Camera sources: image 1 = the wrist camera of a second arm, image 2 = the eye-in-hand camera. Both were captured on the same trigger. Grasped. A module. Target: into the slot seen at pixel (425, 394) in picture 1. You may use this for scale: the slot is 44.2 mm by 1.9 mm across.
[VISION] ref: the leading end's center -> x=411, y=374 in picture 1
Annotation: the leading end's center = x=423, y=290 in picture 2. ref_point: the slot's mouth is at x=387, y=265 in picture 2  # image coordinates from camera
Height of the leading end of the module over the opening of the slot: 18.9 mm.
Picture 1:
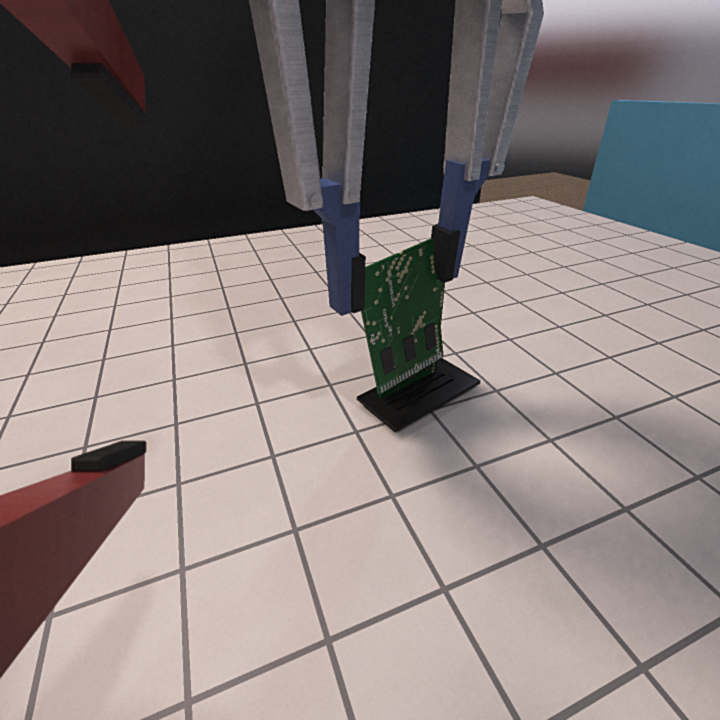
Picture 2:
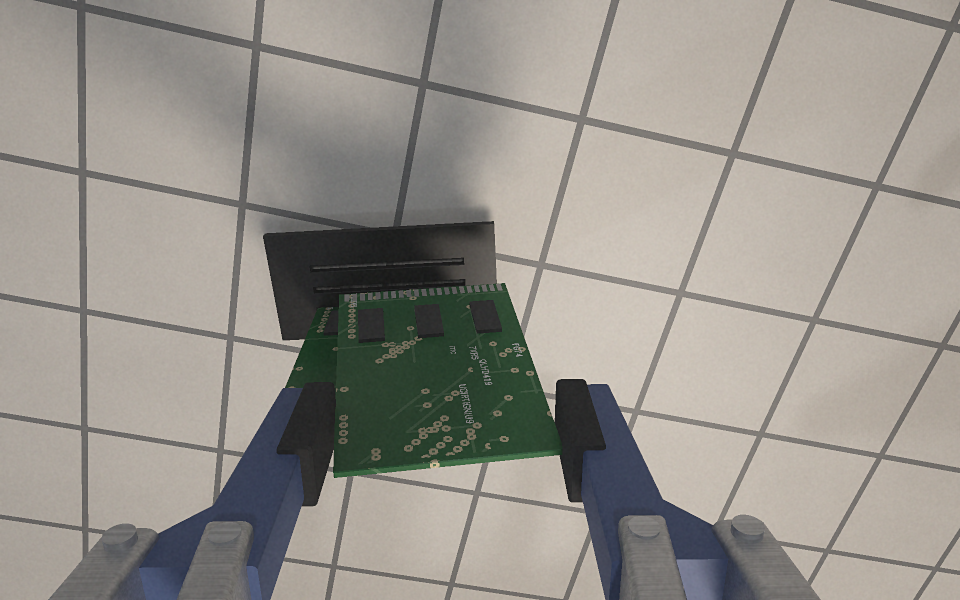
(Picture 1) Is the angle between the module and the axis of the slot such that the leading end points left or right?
Right
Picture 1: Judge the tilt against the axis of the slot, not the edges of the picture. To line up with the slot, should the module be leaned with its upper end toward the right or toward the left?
Its upper end should be leaned toward the right.
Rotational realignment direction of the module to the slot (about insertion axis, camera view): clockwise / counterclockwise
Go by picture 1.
counterclockwise
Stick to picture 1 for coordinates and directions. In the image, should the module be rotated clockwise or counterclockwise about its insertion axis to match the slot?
counterclockwise
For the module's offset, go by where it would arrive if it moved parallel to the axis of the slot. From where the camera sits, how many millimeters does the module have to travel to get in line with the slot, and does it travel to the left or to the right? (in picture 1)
8 mm, to the right
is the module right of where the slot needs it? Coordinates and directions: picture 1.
no
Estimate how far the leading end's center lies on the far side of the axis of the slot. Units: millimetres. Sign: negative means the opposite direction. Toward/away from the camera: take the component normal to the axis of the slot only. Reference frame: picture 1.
-8
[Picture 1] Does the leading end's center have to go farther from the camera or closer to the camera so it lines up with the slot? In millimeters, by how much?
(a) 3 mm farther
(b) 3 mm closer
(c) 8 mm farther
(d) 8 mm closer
c
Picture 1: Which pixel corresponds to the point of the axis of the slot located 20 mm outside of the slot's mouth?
x=427, y=364
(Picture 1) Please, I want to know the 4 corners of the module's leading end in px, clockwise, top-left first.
x=378, y=393, x=441, y=355, x=443, y=356, x=380, y=394
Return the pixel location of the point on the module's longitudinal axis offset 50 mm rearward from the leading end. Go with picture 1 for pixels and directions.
x=399, y=286
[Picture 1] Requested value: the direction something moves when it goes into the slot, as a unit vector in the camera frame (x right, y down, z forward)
[0.02, 0.83, 0.56]
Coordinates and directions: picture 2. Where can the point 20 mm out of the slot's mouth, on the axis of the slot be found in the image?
x=379, y=294
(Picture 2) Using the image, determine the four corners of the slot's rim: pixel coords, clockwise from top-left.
x=310, y=266, x=463, y=258, x=463, y=264, x=311, y=272
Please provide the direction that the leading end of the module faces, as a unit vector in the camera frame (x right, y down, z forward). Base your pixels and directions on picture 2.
[-0.15, -0.51, 0.85]
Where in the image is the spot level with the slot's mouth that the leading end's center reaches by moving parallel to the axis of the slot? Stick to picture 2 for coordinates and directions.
x=426, y=263
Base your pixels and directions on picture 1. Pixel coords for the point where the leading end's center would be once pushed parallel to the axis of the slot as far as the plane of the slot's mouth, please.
x=410, y=402
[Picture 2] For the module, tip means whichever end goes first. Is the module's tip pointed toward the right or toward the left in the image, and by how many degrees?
Toward the left, 8°
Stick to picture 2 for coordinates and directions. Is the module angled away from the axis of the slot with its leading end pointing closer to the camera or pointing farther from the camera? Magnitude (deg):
Closer, 4 deg
